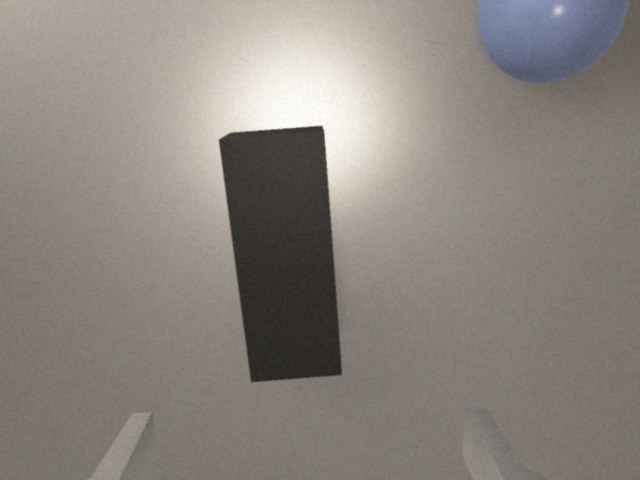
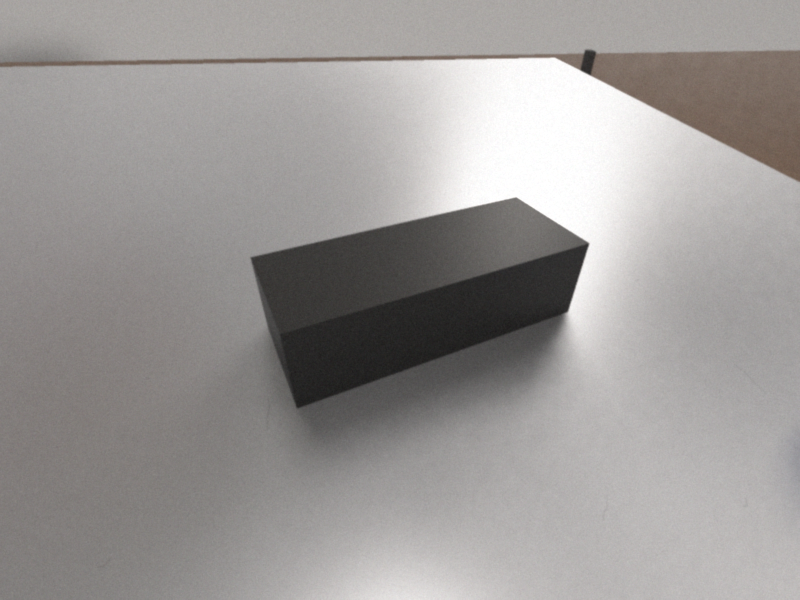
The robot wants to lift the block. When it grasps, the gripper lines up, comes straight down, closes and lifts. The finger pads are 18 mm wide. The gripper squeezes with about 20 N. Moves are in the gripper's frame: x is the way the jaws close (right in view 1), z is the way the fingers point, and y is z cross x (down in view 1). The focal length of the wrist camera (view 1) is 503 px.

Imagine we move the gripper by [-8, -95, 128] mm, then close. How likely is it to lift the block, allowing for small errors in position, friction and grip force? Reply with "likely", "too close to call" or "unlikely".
unlikely
